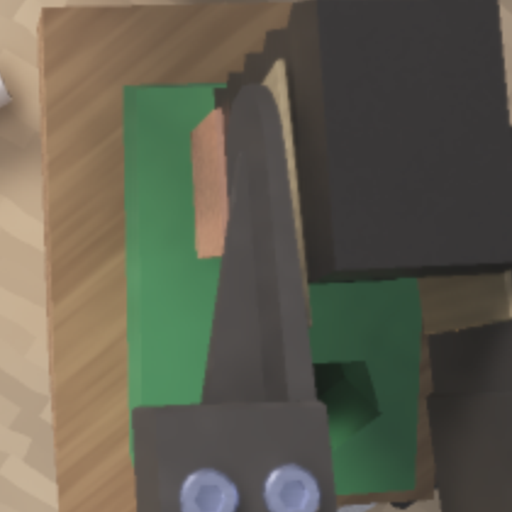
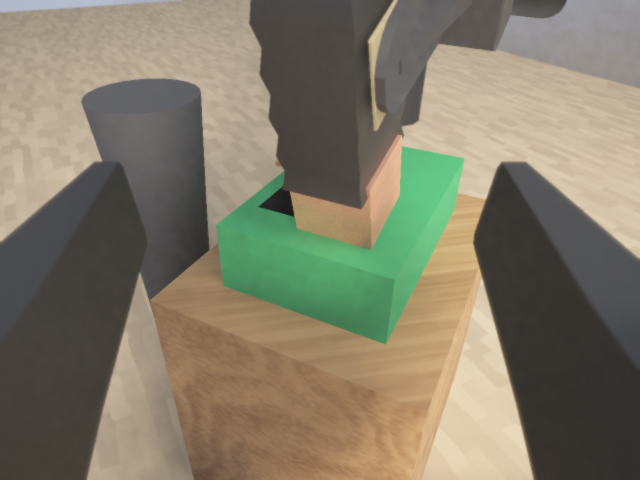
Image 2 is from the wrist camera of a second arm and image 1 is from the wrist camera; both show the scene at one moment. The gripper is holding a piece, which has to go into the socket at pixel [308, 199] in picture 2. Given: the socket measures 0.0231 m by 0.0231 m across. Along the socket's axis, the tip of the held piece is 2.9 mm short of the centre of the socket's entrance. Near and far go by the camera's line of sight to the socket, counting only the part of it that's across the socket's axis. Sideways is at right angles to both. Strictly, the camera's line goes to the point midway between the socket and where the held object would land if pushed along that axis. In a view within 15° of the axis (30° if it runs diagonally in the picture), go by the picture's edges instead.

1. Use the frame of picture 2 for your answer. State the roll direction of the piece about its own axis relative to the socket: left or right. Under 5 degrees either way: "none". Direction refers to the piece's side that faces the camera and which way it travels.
none
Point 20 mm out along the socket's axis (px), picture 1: [383, 246]
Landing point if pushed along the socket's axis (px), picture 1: [250, 190]
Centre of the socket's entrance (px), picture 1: [338, 223]
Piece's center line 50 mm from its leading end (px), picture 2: [338, 48]
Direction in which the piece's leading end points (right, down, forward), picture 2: [0.11, 0.67, 0.73]

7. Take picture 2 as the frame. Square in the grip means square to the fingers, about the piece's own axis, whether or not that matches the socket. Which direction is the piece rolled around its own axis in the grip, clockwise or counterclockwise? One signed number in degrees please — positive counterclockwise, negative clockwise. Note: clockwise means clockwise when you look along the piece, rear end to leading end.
0

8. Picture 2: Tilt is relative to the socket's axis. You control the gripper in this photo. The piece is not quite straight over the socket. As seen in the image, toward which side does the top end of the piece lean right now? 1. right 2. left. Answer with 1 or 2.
2

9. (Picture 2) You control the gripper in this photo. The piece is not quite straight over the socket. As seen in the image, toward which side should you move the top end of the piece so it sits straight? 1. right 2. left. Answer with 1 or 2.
1

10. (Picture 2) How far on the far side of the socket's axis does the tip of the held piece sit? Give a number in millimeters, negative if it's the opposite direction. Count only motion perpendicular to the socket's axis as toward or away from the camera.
-13.2
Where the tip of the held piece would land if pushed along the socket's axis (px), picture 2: [348, 222]

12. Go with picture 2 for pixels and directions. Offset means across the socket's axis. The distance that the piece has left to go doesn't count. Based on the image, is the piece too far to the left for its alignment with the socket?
No

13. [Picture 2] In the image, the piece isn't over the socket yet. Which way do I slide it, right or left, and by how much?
Left, 12.7 mm
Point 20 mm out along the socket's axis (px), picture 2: [308, 140]
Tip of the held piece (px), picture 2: [349, 213]
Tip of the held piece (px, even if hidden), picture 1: [254, 193]
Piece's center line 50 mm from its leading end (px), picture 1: [359, 152]

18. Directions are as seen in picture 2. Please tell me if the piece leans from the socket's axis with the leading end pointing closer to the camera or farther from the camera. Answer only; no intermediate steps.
Farther

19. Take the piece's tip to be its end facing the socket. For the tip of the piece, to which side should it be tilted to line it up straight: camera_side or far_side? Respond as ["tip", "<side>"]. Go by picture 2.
["tip", "camera_side"]

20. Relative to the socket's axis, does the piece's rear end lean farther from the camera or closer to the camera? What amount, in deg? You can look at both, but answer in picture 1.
Closer, 7 degrees

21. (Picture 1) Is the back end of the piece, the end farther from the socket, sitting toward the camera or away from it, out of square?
Toward the camera
